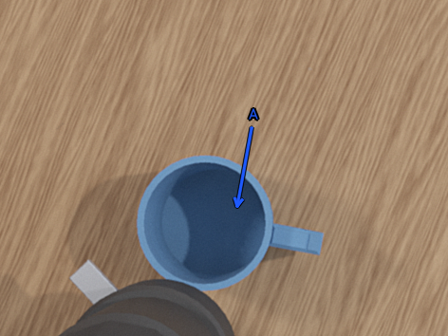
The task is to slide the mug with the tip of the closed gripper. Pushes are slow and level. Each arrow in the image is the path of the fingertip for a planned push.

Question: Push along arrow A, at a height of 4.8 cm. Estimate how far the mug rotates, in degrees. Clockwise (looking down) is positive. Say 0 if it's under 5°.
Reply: 17
